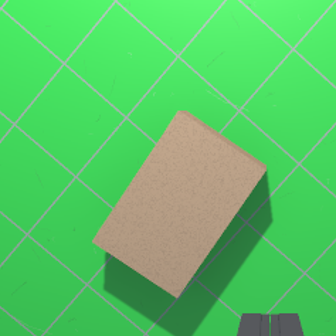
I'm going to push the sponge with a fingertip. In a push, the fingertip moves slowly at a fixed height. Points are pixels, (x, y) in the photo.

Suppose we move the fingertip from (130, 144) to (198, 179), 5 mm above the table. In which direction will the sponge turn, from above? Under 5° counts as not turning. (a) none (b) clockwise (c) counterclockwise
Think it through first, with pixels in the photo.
In the photo, it goes mostly right.
The center of mass is at (181, 202). Projected to the push's height, it's at (184, 199).
The push's line passes above the center of mass.
Pushing right, above the center of mass, turns it clockwise.
Answer: b
